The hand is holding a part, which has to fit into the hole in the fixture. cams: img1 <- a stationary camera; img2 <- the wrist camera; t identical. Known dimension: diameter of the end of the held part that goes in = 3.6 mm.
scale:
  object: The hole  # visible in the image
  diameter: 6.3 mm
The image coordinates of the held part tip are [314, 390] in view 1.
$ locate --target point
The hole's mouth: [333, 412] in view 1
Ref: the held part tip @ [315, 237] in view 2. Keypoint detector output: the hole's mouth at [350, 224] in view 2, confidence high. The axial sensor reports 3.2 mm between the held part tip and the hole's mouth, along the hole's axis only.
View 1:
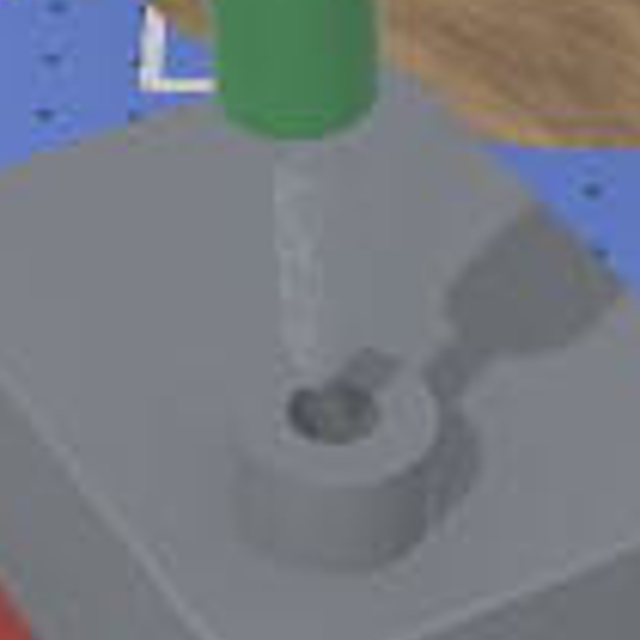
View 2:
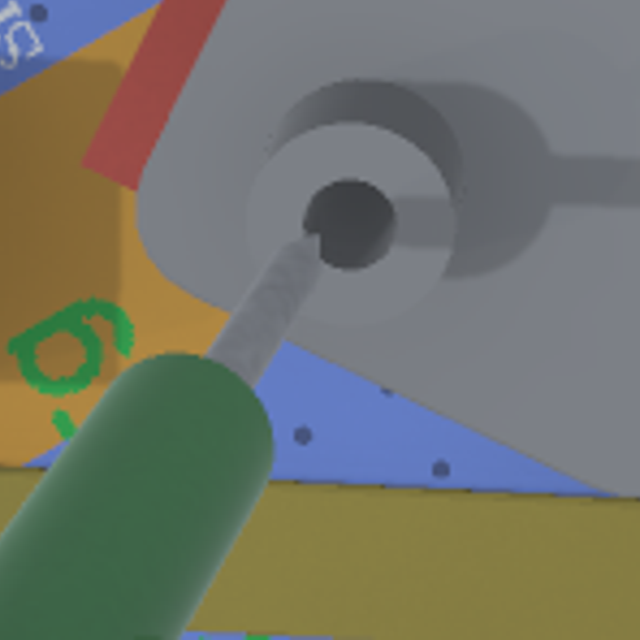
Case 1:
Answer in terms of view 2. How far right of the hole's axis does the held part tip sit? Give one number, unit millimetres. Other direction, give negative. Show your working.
Leading end at [315, 237], hole at [350, 224]
Gap along the axis ≈ 3.2 mm
Pushed straight in, it lands at [321, 218]
Its miss has a component of 29.0 px left
Scale that way ≈ 14.92 px/mm
Offset = 29.0 / 14.92 = 1.9 mm
Answer: -1.9

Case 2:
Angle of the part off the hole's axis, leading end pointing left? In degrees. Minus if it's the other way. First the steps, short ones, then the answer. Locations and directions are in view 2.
Leading end at [315, 237]
30 mm back along its center line: [177, 451]
If it were straight, that would be at [248, 454]
The difference has a component of 68.5 px left
At about 18.03 px/mm, that's 68.5 / 18.03 = 3.8 mm
Its back end leans asin(3.8 / 30) = 7° that way, so its leading end points right
Answer: -7
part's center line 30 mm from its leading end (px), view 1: [295, 68]
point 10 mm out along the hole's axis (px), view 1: [339, 300]
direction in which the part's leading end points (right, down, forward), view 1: [0.12, 0.72, 0.68]
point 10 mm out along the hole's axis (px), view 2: [332, 287]
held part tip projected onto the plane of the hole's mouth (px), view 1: [313, 425]
